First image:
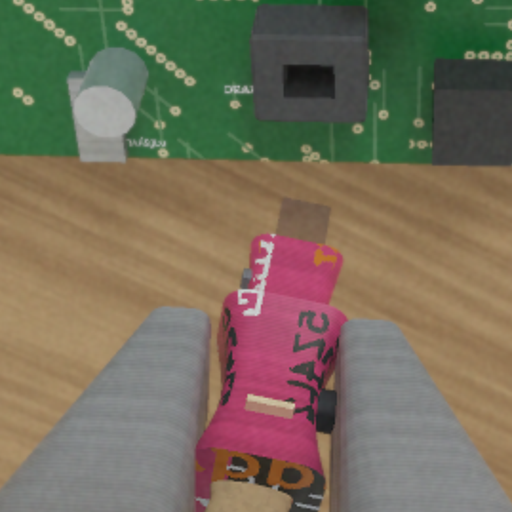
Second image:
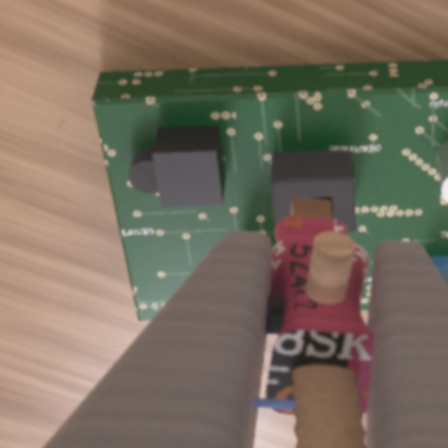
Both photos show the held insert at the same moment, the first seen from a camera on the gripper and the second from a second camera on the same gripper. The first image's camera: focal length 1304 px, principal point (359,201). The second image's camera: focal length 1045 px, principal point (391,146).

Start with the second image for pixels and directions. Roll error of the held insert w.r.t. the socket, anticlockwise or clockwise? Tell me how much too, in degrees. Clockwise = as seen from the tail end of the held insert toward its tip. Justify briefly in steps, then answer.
Across its tip, its midline runs from (290,207) to (328,211)
Matched to the socket, that would run from (290,210) to (328,207)
So it's rolled about 12° clockwise
Answer: Clockwise, 12°
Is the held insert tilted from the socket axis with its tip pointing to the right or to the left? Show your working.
Tip at (309,209)
30 mm back along its center line: (323,359)
If it were straight, that would be at (307,388)
The difference has a component of 15.1 px to the right
At about 9.45 px/mm, that's 15.1 / 9.45 = 1.6 mm
Its tail end leans asin(1.6 / 30) = 3° that way, so its tip points to the left
Answer: Left
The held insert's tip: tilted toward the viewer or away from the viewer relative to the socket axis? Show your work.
Tip at (309,209)
30 mm back along its center line: (323,359)
If it were straight, that would be at (307,388)
The difference has a component of 26.8 px toward the viewer
At about 6.39 px/mm, that's 26.8 / 6.39 = 4.2 mm
Its tail end leans asin(4.2 / 30) = 8° that way, so its tip points away from the viewer
Answer: Away
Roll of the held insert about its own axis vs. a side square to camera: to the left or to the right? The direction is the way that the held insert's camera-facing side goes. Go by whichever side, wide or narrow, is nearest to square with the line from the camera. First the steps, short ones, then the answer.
Across its tip, its midline runs from (290,207) to (328,211)
Square to the camera, that would run from (290,210) to (328,207)
So it's rolled about 13° to the right
Answer: Right
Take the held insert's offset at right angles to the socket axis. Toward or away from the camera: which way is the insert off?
Toward the camera
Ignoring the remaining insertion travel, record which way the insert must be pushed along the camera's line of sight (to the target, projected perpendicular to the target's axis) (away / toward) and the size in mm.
Away, 8.8 mm
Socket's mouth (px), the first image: (308,81)
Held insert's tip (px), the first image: (304,213)
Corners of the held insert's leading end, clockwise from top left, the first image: (283,196), (331,206), (325,229), (278,220)
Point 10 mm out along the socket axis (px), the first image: (300,136)
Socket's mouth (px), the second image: (314,208)
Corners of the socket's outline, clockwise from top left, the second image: (294,198), (332,196), (333,218), (296,219)
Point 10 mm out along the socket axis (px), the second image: (313,255)
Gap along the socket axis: 10.7 mm
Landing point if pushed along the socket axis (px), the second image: (310,159)
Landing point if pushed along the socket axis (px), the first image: (312,152)
